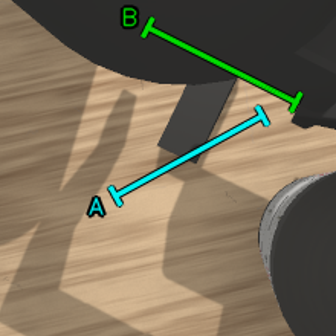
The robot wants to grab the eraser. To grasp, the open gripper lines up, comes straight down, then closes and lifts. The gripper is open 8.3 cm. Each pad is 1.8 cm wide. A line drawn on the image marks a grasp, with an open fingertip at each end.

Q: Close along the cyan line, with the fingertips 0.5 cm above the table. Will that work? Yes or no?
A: No
